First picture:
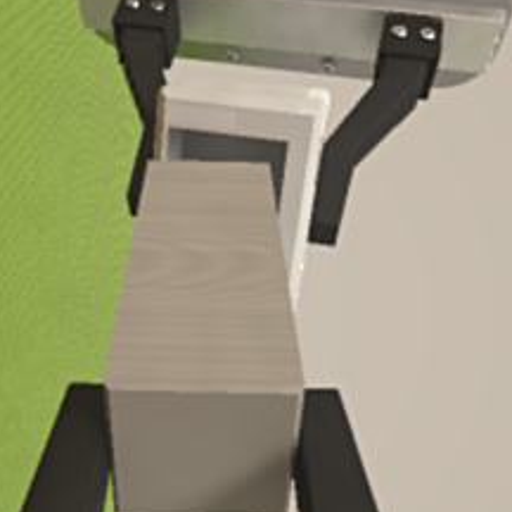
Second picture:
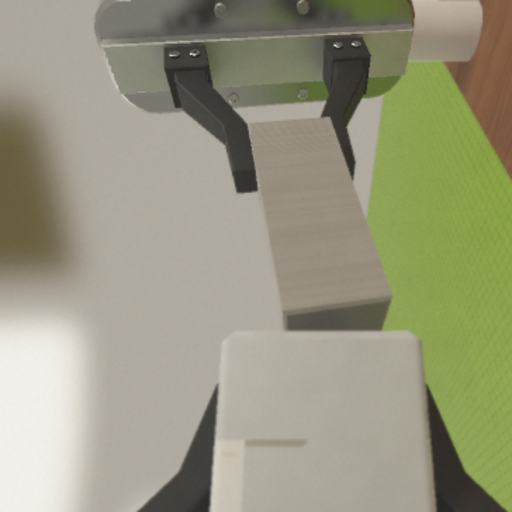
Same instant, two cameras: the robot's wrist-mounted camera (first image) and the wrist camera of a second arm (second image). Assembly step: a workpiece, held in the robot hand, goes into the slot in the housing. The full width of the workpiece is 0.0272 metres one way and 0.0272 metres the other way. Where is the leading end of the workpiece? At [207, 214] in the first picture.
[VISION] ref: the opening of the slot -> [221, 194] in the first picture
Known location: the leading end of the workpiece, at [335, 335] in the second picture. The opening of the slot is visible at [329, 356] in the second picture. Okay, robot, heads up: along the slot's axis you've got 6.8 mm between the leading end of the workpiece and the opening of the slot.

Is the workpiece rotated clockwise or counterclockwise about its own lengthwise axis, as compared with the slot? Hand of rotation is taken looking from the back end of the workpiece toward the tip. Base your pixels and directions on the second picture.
Counterclockwise

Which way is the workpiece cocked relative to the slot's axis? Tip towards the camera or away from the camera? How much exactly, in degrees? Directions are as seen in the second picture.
13 degrees towards

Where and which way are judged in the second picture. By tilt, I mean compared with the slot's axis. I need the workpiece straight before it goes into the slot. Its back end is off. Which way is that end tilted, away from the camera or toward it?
Away from the camera.

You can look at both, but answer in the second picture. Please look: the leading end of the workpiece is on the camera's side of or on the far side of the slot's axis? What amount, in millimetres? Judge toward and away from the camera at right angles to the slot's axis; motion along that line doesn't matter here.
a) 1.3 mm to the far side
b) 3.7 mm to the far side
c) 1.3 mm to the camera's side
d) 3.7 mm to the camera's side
b

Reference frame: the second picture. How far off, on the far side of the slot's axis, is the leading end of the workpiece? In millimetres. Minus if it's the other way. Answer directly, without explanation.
3.7

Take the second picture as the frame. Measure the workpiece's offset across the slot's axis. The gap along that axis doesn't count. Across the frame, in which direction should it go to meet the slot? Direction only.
left

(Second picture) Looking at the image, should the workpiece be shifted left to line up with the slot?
Yes

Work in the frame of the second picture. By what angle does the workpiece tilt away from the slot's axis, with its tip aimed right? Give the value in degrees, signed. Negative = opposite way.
11

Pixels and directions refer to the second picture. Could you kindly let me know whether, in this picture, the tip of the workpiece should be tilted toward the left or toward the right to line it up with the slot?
The tip should be tilted toward the left.

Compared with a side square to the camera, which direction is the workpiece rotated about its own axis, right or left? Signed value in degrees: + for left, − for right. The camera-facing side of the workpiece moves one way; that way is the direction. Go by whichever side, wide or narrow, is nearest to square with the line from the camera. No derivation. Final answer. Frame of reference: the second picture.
-11
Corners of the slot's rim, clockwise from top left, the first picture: [168, 126], [288, 141], [272, 260], [159, 243]
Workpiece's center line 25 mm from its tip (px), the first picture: [206, 269]
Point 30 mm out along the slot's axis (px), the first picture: [197, 223]
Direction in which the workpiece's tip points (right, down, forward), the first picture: [0.01, -0.57, 0.82]
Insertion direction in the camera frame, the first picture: [0.18, -0.35, 0.92]
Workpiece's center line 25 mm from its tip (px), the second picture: [317, 264]
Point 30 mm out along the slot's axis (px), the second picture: [328, 251]
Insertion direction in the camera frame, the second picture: [0.01, 0.96, -0.29]
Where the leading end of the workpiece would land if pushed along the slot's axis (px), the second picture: [335, 360]
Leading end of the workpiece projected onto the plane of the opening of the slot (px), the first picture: [212, 208]
